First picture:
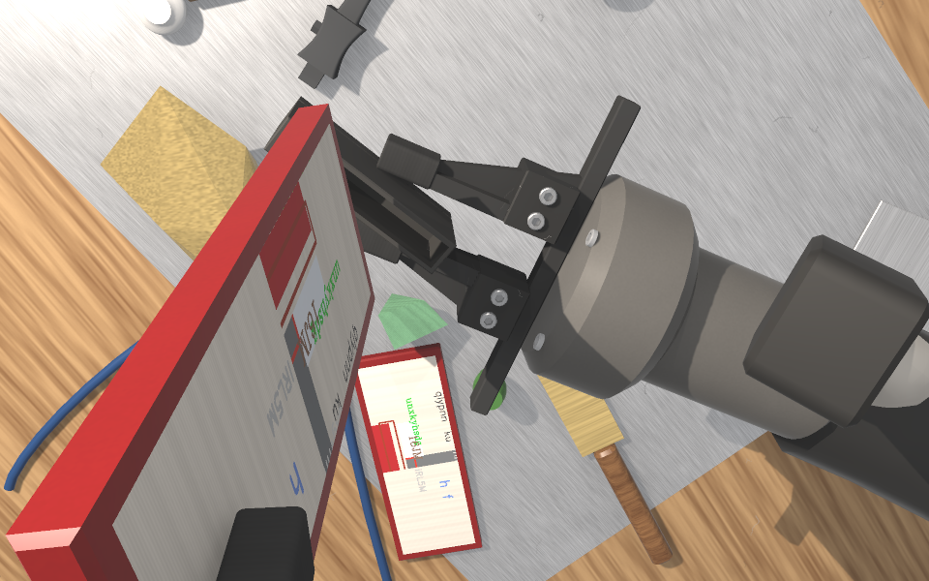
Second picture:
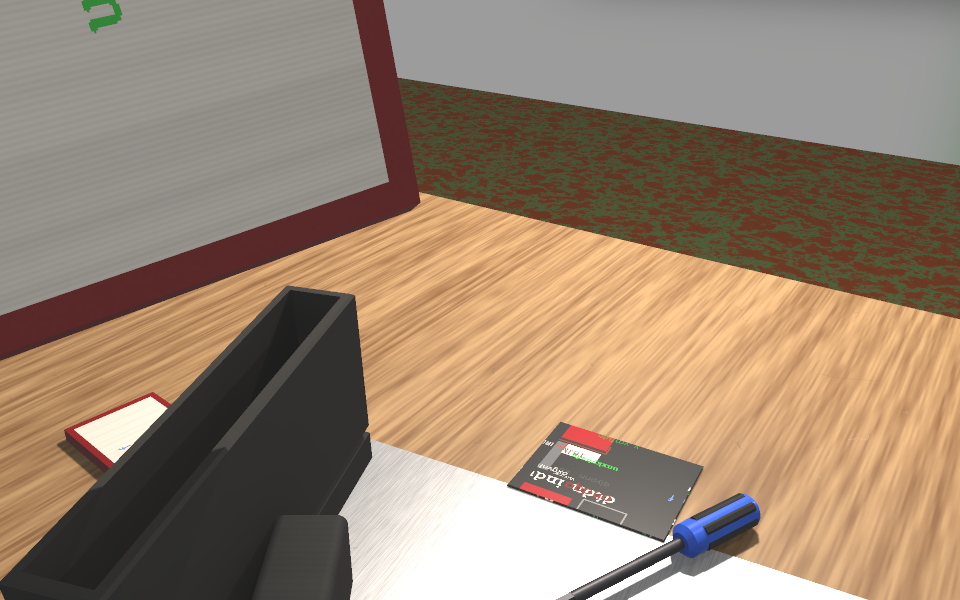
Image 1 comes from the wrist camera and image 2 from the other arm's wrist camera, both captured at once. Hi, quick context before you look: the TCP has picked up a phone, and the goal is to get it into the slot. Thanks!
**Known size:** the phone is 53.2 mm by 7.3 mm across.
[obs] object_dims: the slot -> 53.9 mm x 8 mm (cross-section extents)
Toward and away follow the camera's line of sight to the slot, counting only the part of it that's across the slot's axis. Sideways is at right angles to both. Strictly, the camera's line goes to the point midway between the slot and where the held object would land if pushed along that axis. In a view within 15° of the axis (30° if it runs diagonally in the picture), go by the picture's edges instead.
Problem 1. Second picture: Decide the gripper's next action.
Tilt the phone's tail end 6 degrees to the right and 5 degrees toward the viewer, pivoting on its tip. Roll it 41 degrees anticlockwise, as seen from its tail end. Shift the phone 2.1 mm to the left and 5.3 mm toward the viewer. Then slide it straight in.
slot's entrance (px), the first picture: [363, 199]
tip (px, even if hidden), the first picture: [339, 207]
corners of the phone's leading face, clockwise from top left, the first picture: [305, 110], [326, 107], [370, 293], [352, 296]
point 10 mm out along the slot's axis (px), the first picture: [361, 210]
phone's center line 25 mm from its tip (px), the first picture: [323, 250]
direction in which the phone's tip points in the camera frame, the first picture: [0.02, -0.47, 0.88]
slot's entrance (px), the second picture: [214, 405]
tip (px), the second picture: [207, 275]
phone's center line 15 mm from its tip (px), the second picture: [166, 151]
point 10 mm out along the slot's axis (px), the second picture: [199, 333]
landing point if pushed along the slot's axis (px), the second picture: [227, 376]
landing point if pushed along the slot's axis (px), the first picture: [343, 191]
